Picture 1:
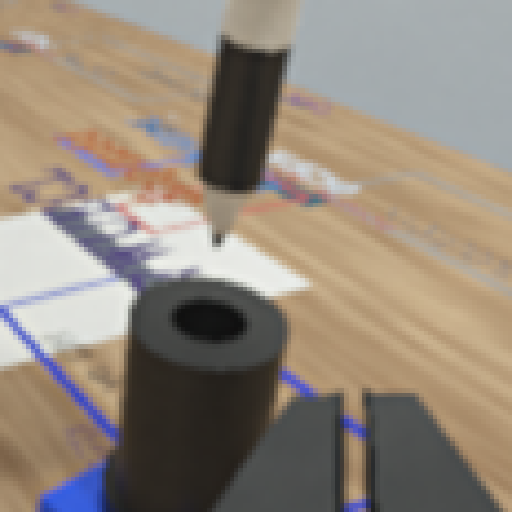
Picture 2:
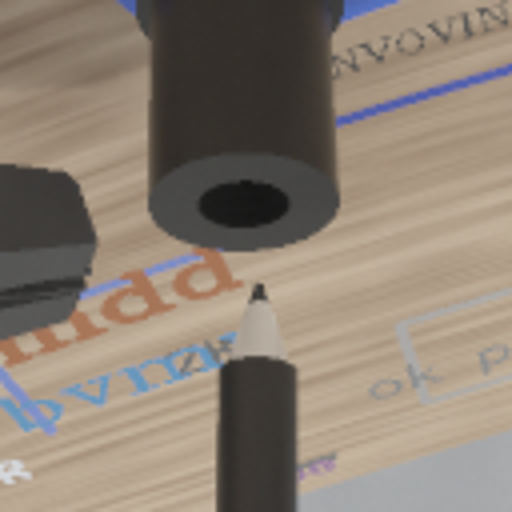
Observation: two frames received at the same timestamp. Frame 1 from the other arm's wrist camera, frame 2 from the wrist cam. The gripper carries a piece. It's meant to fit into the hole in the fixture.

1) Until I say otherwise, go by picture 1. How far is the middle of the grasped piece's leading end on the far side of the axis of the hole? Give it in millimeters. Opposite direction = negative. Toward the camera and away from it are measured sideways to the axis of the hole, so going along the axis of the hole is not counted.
1.5
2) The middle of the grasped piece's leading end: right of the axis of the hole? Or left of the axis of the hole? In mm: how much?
left, 0.5 mm
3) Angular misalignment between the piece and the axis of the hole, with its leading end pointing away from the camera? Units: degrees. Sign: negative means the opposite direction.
1
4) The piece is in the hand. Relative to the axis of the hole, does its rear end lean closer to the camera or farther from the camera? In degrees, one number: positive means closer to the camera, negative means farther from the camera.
1
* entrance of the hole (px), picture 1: [209, 320]
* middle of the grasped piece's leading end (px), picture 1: [216, 247]
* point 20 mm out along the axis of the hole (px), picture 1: [227, 197]
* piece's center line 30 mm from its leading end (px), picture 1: [254, 50]
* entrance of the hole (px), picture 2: [243, 205]
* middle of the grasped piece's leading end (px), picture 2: [259, 284]
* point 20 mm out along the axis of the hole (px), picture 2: [247, 351]
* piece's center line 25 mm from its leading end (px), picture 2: [256, 482]
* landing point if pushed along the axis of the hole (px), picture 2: [257, 204]
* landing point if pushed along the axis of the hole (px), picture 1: [206, 314]
